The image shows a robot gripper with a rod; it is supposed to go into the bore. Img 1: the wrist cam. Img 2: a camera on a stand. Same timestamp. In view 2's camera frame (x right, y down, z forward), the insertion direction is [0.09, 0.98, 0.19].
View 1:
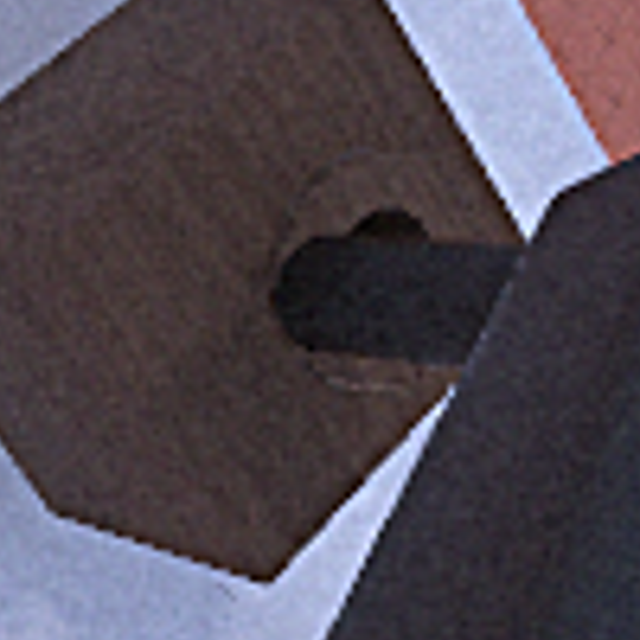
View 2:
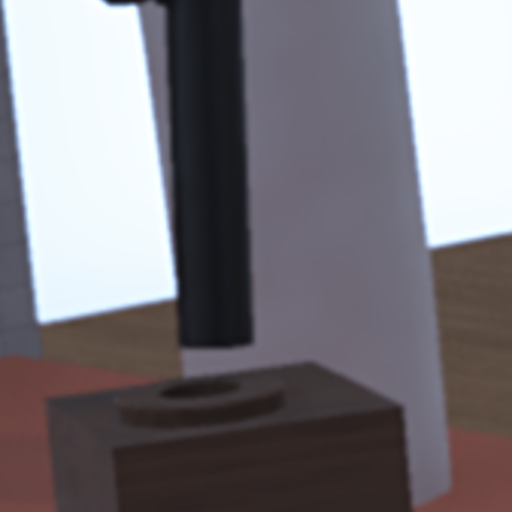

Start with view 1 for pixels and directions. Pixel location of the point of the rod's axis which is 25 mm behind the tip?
[479, 305]
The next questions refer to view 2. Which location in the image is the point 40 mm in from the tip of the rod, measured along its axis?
[205, 65]
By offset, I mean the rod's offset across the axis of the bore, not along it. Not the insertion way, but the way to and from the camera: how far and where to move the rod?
9.9 mm closer to the camera
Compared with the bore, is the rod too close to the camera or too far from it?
Too far
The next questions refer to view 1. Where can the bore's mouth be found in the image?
[386, 268]
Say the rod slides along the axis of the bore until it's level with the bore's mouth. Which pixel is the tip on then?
[299, 288]
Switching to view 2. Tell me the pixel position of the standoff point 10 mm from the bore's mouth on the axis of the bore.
[193, 320]
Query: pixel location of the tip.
[216, 344]
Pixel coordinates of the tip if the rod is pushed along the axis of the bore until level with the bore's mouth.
[219, 376]
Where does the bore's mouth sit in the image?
[200, 390]
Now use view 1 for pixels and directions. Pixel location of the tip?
[326, 292]
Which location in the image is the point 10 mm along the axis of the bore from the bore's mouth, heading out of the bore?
[447, 276]
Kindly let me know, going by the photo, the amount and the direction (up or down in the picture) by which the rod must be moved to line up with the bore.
Up, 3.1 mm
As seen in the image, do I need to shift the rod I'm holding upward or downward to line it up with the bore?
upward
